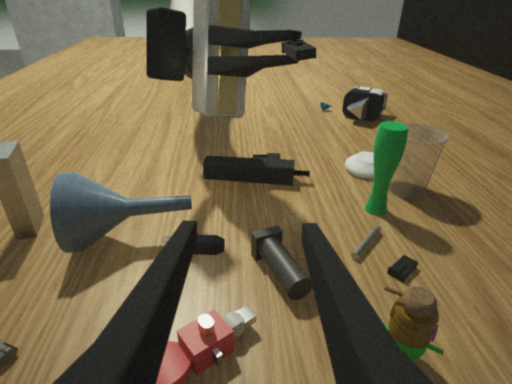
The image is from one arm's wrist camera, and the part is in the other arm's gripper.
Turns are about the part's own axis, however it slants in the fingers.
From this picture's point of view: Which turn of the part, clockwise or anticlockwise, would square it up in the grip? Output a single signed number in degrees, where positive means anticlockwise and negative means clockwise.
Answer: -13.0
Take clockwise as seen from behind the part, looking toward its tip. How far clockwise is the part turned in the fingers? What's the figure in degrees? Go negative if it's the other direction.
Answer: 13.0
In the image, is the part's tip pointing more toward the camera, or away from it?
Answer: Toward
